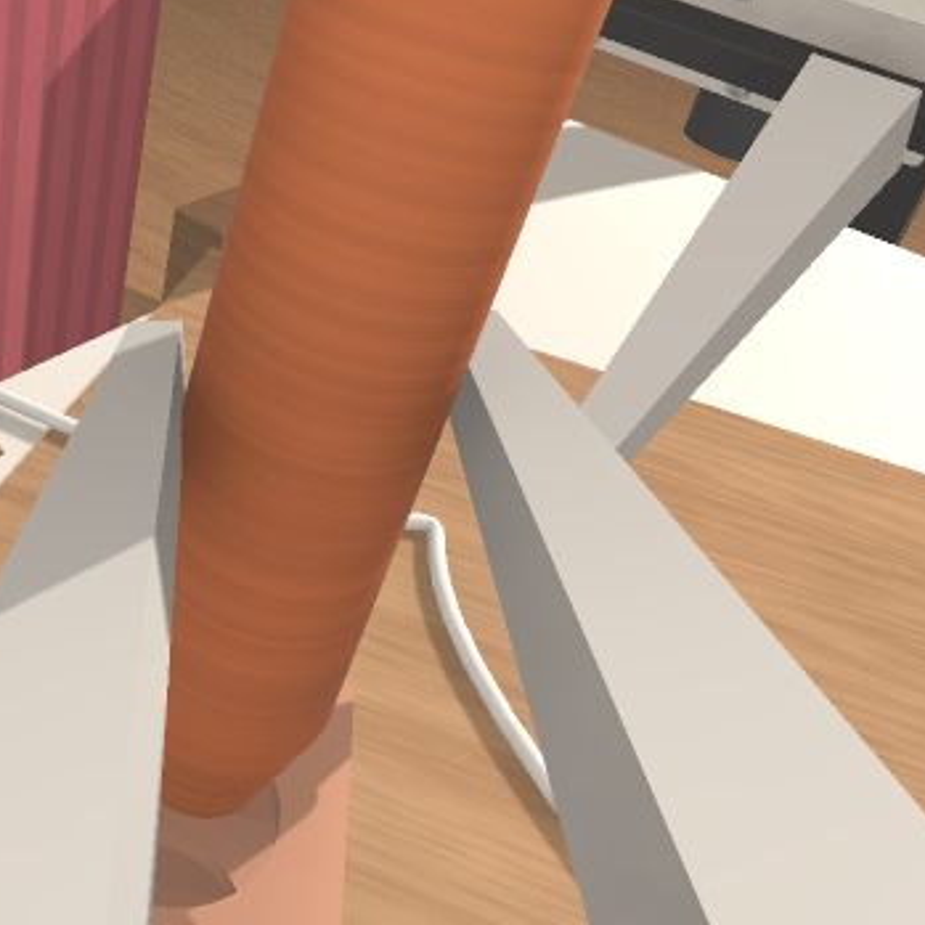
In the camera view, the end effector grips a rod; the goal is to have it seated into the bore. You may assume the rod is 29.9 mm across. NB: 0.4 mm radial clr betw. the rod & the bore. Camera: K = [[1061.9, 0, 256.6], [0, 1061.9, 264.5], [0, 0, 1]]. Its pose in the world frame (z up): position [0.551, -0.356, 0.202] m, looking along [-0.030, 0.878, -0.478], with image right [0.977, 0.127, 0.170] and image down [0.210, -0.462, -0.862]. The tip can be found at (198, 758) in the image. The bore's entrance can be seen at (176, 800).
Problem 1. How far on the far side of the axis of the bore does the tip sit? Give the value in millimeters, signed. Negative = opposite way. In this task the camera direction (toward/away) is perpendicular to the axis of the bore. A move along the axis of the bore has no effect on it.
2.3

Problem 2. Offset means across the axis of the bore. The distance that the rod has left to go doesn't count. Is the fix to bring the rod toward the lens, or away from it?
Toward the lens, 2.3 mm.

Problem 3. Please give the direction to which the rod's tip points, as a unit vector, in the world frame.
[-0.07, -0.06, -1.00]

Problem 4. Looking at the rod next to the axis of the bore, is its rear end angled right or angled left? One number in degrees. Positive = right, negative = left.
4

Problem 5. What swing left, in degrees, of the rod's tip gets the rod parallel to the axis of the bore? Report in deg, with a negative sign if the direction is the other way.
-4

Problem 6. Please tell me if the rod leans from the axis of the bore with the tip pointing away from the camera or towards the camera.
towards

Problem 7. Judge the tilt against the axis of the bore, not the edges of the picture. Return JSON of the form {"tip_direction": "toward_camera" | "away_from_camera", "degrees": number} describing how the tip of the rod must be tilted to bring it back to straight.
{"tip_direction": "away_from_camera", "degrees": 3}

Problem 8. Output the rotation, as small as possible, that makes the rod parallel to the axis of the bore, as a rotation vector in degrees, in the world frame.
[3, -4, 0]

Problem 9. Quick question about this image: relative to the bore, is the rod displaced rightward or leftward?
It's displaced rightward.

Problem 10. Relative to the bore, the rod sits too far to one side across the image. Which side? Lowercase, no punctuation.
right

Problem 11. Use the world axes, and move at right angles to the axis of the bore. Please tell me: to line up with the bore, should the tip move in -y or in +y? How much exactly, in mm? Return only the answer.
2.3 mm -y

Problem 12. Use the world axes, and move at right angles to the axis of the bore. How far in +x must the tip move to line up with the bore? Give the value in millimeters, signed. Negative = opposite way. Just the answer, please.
-1.9
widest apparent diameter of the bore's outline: 213 px
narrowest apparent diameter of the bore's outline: 196 px
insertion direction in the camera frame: [-0.17, 0.86, 0.48]
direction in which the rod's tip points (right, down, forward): [-0.24, 0.87, 0.43]
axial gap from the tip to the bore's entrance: 7.0 mm
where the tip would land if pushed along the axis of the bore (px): (192, 788)
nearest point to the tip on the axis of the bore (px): (182, 769)
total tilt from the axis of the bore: 5 degrees
